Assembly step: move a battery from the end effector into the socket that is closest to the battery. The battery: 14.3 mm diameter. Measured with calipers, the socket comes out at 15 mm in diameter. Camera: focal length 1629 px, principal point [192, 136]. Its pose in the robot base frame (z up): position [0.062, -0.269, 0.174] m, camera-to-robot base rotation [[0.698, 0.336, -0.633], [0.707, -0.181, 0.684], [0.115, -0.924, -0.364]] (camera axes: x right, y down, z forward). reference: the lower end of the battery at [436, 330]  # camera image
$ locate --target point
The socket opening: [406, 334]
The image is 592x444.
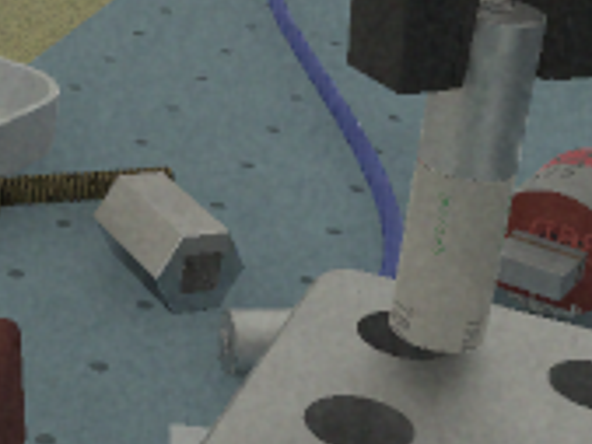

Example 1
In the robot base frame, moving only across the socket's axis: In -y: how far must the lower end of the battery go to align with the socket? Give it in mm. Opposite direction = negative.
1.9
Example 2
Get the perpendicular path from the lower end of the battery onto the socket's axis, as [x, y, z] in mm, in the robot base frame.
[-3.8, -1.9, 0.0]
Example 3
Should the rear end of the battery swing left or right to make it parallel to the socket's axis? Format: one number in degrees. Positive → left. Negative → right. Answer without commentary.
-1
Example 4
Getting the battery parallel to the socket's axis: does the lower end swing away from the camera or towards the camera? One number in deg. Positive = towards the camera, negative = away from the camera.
-1
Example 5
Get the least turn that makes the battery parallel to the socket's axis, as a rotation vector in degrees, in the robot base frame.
[0, 1, 0]
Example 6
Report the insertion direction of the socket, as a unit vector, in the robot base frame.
[0.00, 0.00, -1.00]
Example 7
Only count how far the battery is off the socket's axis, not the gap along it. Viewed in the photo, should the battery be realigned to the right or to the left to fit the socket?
Left
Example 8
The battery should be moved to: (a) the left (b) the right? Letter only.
a
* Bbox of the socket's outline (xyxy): [356, 311, 456, 359]
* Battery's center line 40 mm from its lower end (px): [482, 76]
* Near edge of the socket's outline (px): [401, 357]
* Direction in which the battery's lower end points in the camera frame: [-0.11, 0.93, 0.35]
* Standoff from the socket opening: 1.9 mm
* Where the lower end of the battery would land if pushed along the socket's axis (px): [434, 342]
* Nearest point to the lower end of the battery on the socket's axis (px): [408, 323]
